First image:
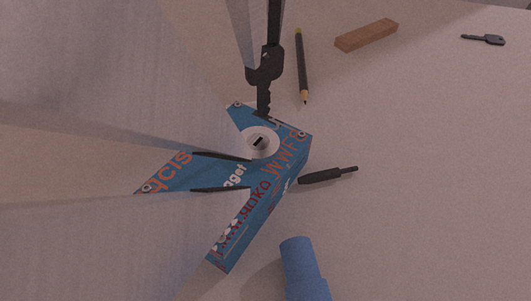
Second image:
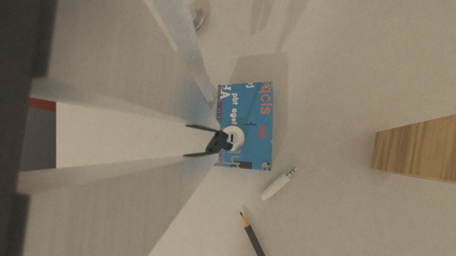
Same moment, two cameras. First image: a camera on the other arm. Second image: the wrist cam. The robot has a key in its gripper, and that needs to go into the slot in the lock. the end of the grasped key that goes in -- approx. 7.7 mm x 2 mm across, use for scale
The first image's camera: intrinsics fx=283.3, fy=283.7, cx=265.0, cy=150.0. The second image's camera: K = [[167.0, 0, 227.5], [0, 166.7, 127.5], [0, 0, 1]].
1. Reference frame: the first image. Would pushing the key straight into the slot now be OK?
No. Tilt the key's rear end 4° further from the camera, pivoting on its leading end. Roll it 31° anticlockwise, as seen from its rear end. Move the key 3 mm to the left and 10 mm nearer to the camera. Then push it straight in.
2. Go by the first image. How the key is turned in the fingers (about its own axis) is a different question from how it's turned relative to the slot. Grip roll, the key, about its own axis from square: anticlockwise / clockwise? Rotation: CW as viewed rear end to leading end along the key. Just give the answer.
Clockwise
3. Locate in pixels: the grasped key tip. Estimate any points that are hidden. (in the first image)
(263, 116)
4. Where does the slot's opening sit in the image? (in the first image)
(257, 141)
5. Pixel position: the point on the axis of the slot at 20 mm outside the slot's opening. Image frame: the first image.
(258, 115)
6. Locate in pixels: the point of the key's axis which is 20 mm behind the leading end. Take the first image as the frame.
(264, 89)
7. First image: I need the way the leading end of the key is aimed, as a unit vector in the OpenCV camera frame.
[-0.01, 0.59, 0.81]
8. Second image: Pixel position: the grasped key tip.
(231, 147)
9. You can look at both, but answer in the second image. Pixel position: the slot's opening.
(231, 138)
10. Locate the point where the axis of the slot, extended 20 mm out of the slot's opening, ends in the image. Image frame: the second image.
(226, 136)
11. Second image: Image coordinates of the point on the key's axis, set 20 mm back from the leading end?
(224, 145)
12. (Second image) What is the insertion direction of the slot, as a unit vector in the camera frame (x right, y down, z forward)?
[0.28, 0.15, 0.95]
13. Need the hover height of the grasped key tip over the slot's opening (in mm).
11 mm
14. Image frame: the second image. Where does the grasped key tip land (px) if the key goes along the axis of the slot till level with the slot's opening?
(234, 148)
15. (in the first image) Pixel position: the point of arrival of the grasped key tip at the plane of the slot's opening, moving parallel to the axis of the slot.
(263, 129)
